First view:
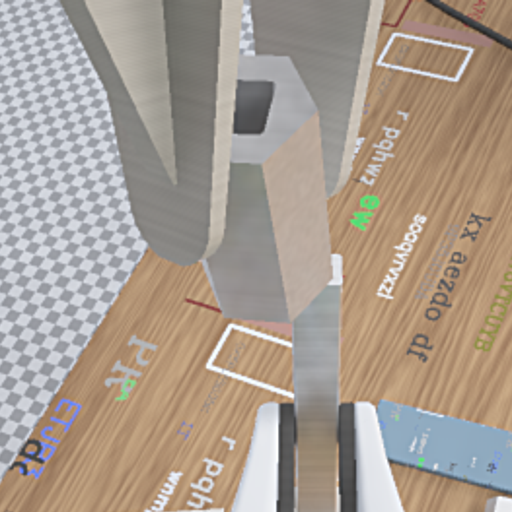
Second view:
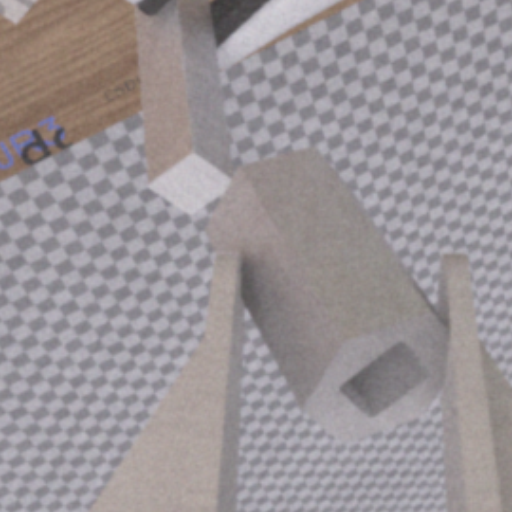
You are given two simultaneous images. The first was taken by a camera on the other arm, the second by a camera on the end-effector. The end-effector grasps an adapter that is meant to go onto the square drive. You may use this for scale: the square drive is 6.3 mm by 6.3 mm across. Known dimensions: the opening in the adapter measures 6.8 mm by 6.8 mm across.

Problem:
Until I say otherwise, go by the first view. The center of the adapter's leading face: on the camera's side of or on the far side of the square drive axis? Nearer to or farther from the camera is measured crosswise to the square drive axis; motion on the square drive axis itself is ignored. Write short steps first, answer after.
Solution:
The first view: leading end at (268, 274), square drive at (316, 269)
The second view: leading end at (277, 207), square drive at (191, 184)
Let g be the gap along the axis, d the offset away from the first view's camera, and s the offset to the right in the first view
s ≈ -5.8 mm
In the first view it looks -0.5 mm out along the axis: 0.81 g + 0.58 d + 0.02 s = -0.5
In the second view it looks 8.1 mm across the axis (right is positive): -0.76 d - 0.65 s = 8.1
Solving: g = 3.6 mm, d = -5.7 mm
=> camera's side
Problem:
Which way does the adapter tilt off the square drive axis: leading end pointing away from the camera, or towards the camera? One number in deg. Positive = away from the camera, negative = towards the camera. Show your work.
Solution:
If it were straight, the adapter would be seen about 54° from end-on
It's seen about 39° from end-on
Its rear end leans 54 - 39 = 15° towards the camera, so its leading end points away from the camera
=> 15
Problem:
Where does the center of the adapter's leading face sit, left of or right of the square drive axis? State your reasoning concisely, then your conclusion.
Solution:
Leading end at (268, 274), square drive at (316, 269)
Gap along the axis ≈ 3.5 mm
Pushed straight on, it lands at (269, 299)
Its miss has a component of 47.6 px left
Scale that way ≈ 8.21 px/mm
Offset = 47.6 / 8.21 = 5.8 mm
=> left
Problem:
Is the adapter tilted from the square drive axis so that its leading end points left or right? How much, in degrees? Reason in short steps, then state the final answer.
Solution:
Leading end at (268, 274)
20 mm back along its center line: (241, 142)
If it were straight, that would be at (258, 106)
The difference has a component of 17.1 px left
At about 10.34 px/mm, that's 17.1 / 10.34 = 1.7 mm
Its rear end leans asin(1.7 / 20) = 5° that way, so its leading end points right
=> right, 5°
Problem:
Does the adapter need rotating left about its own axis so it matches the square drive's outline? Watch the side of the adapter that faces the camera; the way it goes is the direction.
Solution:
no
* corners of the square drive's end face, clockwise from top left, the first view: (291, 254), (341, 254), (342, 284), (290, 285)
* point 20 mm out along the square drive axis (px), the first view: (315, 112)
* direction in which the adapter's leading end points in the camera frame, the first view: [0.10, 0.43, 0.90]
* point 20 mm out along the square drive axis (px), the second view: (209, 349)
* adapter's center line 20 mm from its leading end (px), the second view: (364, 346)
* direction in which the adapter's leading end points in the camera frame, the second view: [-0.41, -0.61, 0.67]
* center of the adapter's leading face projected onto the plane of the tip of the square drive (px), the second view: (273, 181)
